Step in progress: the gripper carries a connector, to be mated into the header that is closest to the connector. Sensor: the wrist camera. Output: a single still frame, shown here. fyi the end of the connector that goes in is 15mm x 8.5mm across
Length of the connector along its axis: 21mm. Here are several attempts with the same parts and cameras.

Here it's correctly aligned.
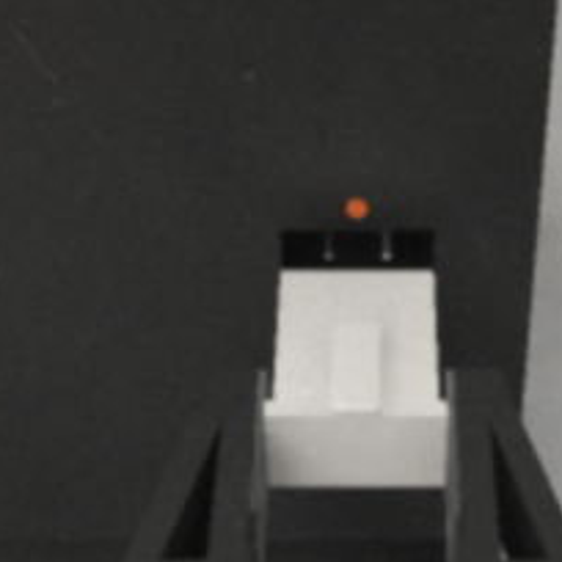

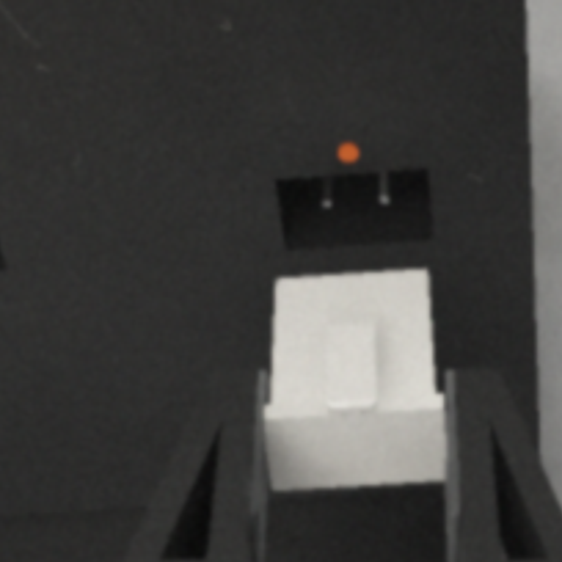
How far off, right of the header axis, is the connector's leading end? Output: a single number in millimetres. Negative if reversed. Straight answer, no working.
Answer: +0.1

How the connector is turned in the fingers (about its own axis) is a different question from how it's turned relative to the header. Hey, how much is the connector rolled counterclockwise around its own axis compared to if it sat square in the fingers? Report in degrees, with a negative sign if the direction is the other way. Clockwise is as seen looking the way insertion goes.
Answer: +4.2

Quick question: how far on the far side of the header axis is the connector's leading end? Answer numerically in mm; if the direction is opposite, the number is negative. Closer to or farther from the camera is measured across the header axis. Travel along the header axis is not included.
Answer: +4.0

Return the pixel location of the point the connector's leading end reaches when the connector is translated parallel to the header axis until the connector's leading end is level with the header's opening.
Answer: [355, 241]

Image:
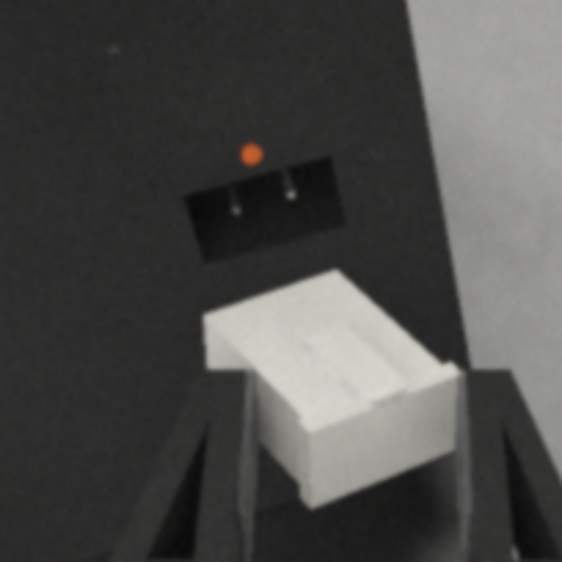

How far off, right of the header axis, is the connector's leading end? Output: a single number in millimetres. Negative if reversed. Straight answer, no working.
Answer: -2.8

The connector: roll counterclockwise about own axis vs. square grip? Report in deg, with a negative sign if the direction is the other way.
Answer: -0.6

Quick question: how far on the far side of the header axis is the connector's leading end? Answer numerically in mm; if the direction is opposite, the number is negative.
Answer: +4.1

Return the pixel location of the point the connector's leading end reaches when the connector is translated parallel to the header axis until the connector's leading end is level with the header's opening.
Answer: [249, 249]

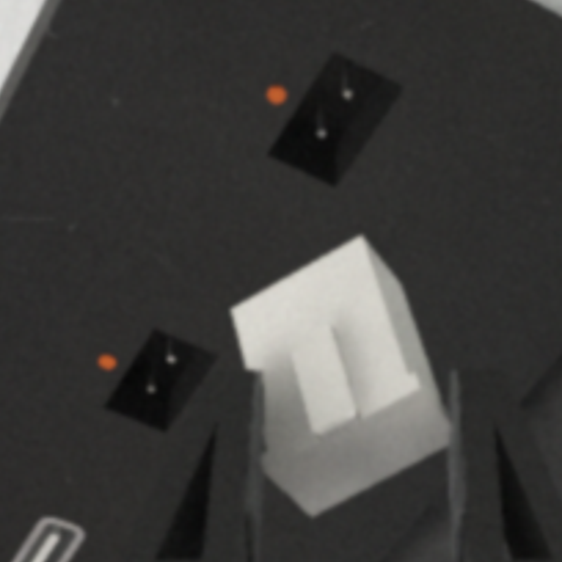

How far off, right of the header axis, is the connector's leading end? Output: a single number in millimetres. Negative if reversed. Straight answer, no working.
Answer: -1.7

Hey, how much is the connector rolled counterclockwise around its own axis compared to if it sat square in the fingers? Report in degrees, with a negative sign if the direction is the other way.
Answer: +28.1

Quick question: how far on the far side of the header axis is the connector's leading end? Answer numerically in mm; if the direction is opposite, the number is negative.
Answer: -0.2

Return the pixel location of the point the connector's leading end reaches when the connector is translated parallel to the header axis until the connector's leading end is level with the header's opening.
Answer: [319, 119]

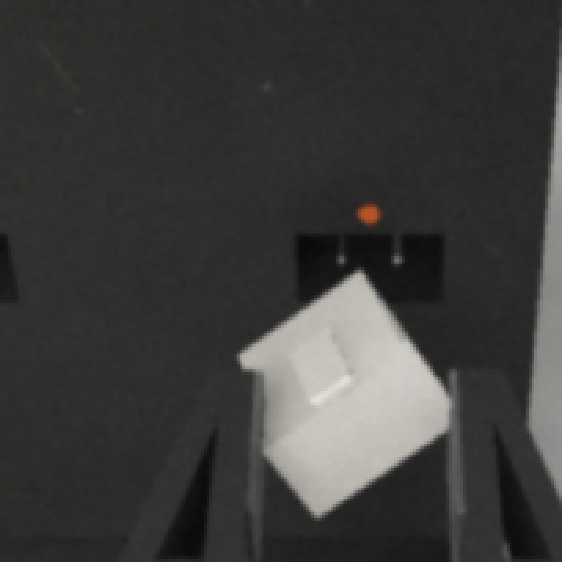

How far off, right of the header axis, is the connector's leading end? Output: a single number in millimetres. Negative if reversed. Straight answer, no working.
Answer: -4.9

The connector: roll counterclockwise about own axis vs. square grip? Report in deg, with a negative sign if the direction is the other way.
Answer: +32.9

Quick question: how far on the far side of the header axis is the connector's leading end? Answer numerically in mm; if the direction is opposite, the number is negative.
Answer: +1.0

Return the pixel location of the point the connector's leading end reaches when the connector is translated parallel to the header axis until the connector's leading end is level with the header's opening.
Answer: [323, 275]

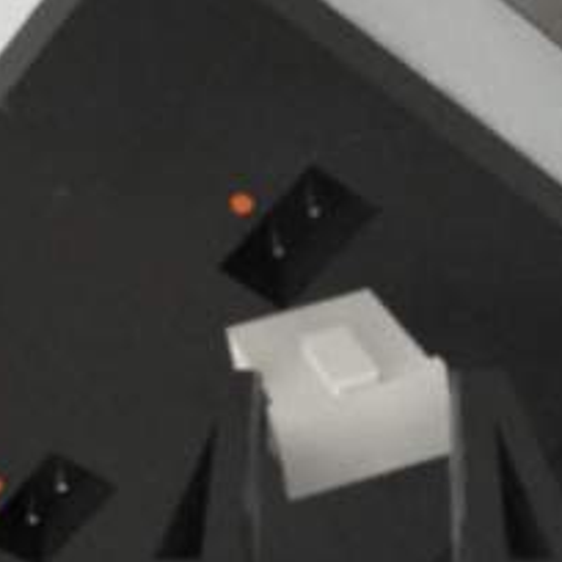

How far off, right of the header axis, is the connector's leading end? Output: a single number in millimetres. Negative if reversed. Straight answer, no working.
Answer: -0.9

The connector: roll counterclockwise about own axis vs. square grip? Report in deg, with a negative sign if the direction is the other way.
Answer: +9.5

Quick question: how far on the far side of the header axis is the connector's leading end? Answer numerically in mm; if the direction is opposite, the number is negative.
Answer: +6.1

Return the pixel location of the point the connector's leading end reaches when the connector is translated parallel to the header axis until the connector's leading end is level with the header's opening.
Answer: [296, 289]

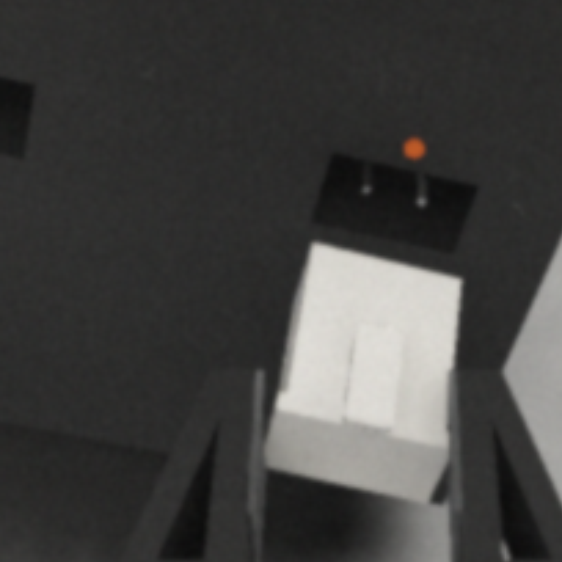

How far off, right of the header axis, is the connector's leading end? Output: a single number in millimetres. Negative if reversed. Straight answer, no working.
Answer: -1.8

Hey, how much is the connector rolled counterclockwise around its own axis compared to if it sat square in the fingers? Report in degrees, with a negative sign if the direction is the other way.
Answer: -13.9

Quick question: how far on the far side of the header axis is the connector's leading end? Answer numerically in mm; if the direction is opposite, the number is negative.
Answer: +1.5

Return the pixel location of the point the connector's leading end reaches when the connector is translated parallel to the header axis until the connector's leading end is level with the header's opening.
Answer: [377, 216]

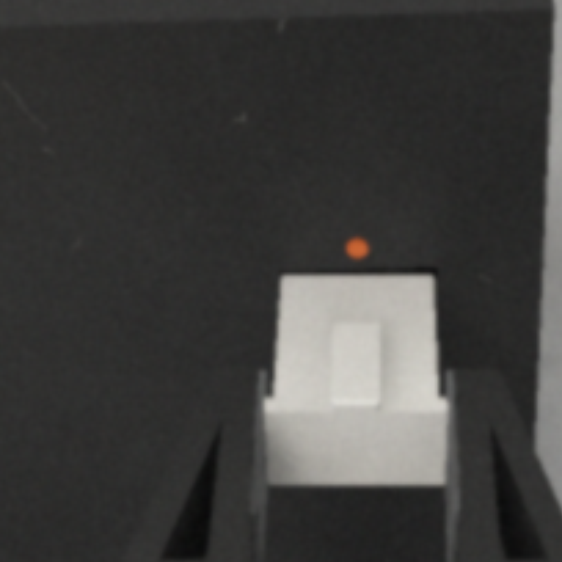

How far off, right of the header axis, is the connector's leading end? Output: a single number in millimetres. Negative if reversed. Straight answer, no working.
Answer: -0.3

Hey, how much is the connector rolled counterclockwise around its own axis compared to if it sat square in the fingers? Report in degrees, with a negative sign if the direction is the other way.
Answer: 0.0

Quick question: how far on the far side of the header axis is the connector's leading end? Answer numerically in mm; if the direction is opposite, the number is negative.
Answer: +0.1

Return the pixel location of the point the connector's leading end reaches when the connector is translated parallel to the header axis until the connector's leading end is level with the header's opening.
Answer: [357, 305]
